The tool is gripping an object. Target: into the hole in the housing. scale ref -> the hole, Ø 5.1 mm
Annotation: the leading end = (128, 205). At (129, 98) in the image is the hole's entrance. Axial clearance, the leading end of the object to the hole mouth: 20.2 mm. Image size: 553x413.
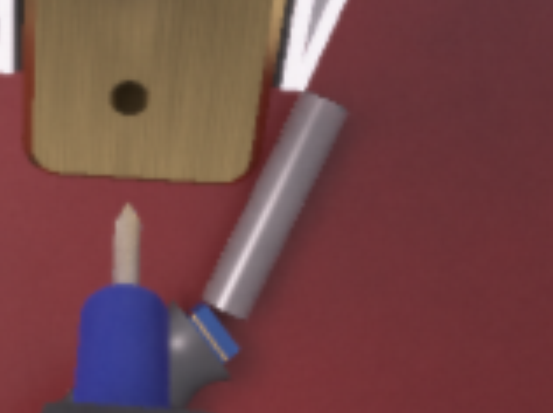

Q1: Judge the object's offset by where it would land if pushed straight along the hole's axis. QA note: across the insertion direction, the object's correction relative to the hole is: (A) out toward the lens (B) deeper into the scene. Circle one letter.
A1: A
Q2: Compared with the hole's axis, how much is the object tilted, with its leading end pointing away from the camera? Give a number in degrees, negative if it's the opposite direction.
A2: 1
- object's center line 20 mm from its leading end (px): (125, 310)
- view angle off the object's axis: 33°
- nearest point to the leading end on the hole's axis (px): (125, 183)
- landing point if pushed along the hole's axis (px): (131, 118)
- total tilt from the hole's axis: 1°
